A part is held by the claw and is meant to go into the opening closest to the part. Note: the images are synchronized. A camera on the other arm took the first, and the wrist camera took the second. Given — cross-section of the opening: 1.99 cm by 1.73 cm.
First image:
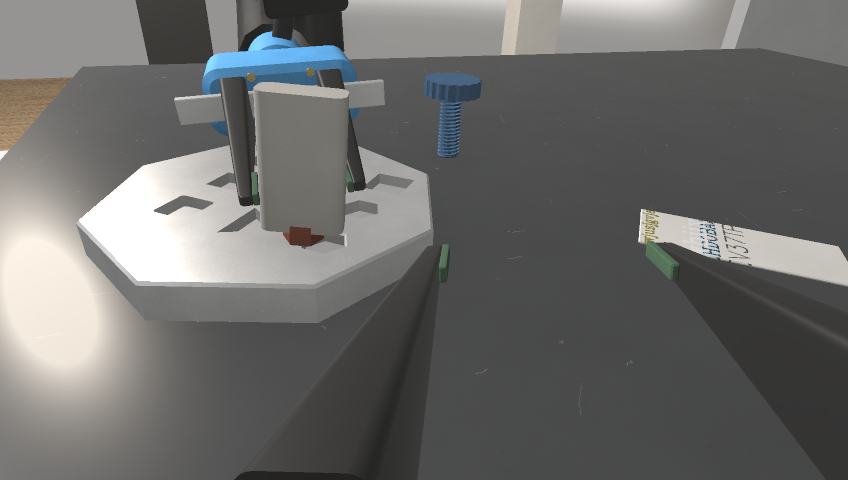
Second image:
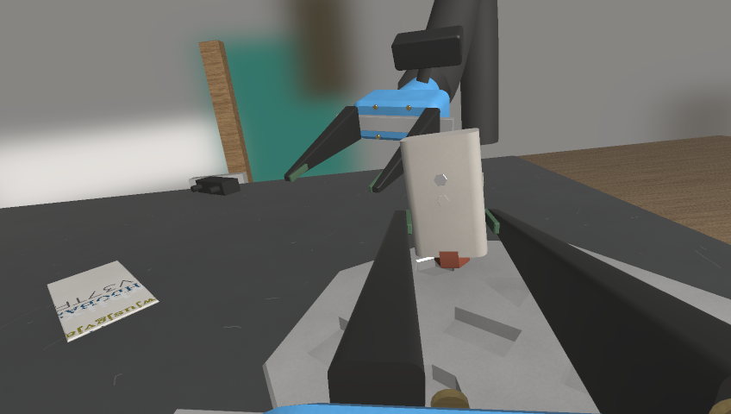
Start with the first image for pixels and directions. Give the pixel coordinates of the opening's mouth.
[324, 240]
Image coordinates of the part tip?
[303, 237]
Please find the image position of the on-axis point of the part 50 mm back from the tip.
[302, 123]
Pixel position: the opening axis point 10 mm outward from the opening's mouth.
[323, 220]
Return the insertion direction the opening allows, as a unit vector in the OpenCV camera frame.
[-0.04, 0.87, 0.50]
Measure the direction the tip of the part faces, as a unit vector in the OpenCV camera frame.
[-0.10, 0.87, 0.48]
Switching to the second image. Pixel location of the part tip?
[451, 261]
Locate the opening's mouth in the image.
[434, 265]
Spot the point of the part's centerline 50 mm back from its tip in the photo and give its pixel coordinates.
[441, 163]
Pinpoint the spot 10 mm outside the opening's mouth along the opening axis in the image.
[433, 247]
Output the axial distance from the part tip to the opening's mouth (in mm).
2.2 mm
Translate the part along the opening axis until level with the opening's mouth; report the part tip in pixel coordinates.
[452, 264]
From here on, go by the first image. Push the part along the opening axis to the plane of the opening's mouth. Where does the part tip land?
[303, 241]
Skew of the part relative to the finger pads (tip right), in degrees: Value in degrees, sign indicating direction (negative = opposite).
-7
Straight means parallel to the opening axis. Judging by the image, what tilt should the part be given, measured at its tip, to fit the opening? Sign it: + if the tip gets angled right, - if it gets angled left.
4°
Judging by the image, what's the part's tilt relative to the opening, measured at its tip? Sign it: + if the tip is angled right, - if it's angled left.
-4°
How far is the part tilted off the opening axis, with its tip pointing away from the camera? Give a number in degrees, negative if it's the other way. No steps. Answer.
0
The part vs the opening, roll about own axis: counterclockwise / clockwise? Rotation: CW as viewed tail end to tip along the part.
Counterclockwise
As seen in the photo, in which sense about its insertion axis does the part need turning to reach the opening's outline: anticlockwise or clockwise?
clockwise
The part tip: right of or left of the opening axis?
Left
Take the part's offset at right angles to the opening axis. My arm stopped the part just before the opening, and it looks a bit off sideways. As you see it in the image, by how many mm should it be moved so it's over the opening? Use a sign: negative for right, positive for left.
-8.7 mm
